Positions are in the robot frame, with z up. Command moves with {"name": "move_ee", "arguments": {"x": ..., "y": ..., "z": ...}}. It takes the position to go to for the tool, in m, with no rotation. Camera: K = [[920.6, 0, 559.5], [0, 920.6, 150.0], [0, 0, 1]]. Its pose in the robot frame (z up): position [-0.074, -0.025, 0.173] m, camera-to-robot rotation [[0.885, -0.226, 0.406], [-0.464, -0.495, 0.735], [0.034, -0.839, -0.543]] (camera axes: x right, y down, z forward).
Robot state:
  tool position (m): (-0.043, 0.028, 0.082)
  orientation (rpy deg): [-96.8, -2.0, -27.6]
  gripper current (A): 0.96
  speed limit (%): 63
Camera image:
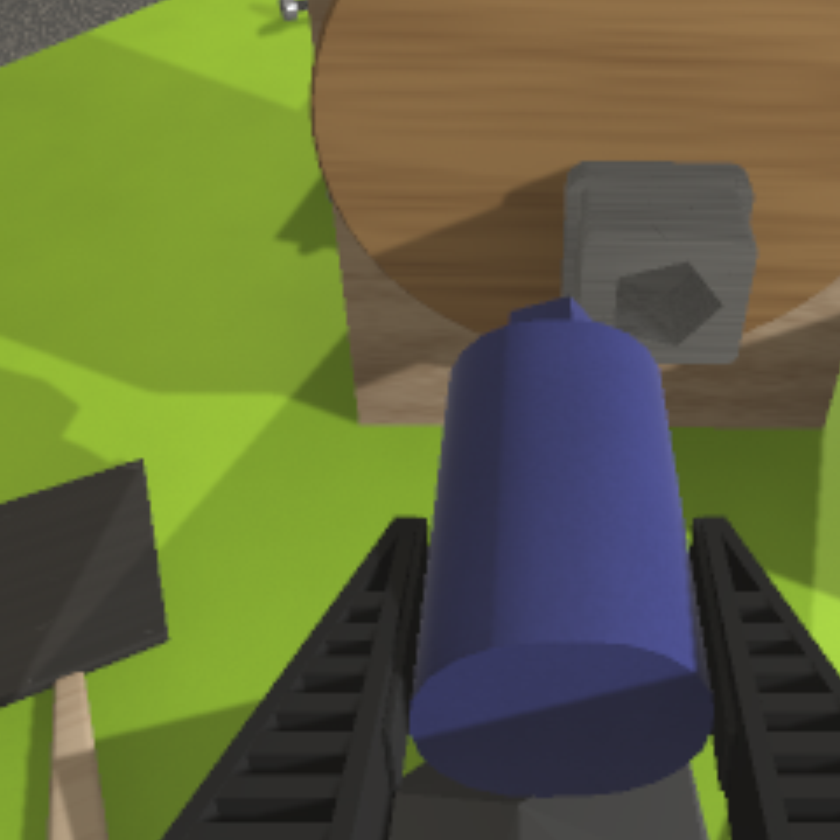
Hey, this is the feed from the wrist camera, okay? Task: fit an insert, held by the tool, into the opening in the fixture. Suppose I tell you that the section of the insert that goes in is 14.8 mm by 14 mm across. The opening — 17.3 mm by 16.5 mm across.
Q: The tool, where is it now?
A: (-0.043, 0.028, 0.082)
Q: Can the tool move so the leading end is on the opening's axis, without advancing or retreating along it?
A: {"name": "move_ee", "arguments": {"x": -0.028, "y": 0.020, "z": 0.082}}
